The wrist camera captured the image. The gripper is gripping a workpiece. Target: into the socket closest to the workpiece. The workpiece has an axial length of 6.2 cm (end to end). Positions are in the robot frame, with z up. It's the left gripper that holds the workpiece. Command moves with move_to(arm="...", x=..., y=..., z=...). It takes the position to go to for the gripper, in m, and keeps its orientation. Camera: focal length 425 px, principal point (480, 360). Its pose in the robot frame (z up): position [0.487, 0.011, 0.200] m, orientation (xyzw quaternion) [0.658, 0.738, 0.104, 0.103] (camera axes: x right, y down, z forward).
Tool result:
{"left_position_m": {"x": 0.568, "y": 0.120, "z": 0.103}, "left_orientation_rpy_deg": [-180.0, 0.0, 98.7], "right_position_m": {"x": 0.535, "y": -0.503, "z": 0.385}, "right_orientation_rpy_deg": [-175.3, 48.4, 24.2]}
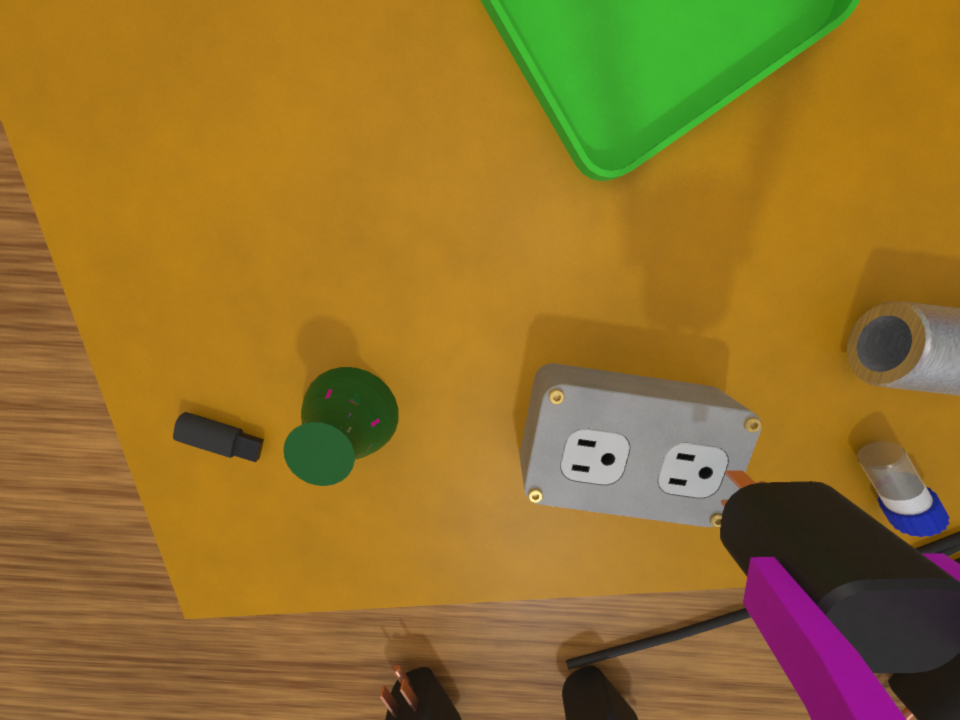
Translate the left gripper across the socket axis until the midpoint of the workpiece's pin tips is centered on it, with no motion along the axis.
move_to(arm="left", x=0.578, y=0.115, z=0.103)
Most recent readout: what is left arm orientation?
[-180.0, 0.0, 98.7]
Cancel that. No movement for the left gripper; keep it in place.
move_to(arm="left", x=0.568, y=0.120, z=0.103)
